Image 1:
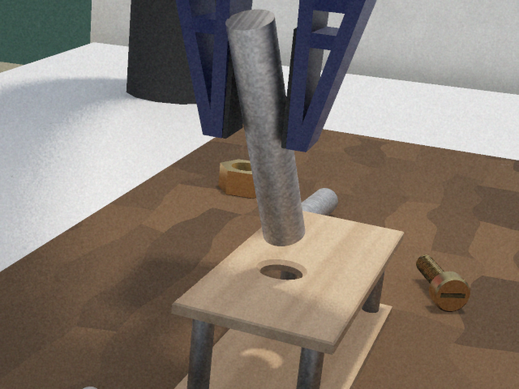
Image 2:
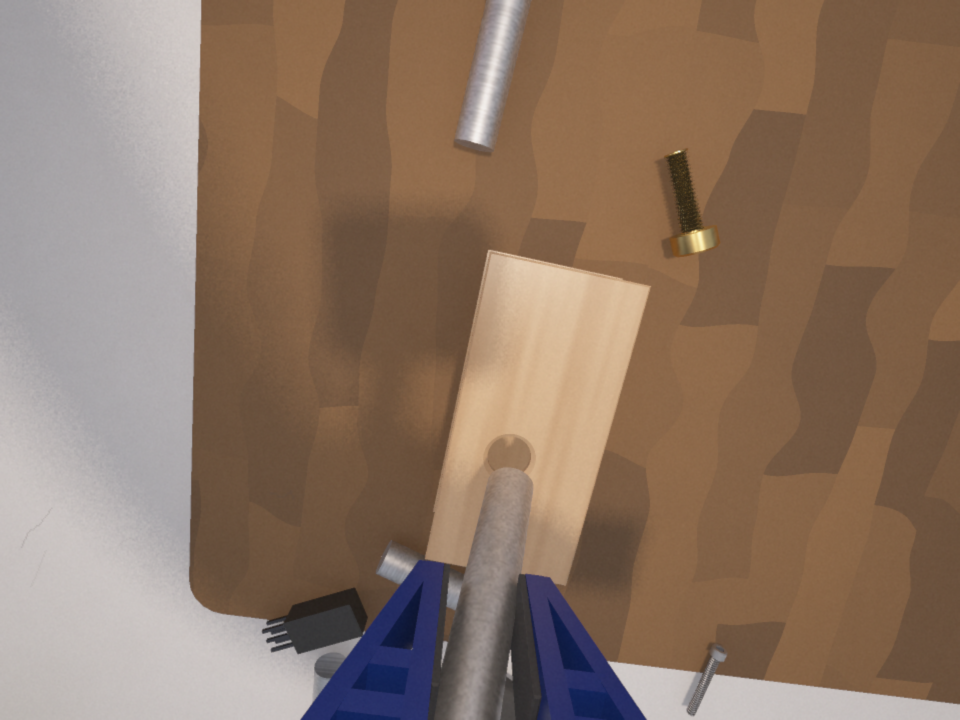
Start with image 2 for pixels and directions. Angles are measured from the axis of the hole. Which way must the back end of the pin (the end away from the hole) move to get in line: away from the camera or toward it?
Toward it
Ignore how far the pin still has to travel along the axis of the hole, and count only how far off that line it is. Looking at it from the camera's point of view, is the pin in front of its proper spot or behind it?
behind
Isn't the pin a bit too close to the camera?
No
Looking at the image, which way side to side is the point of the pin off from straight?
Right
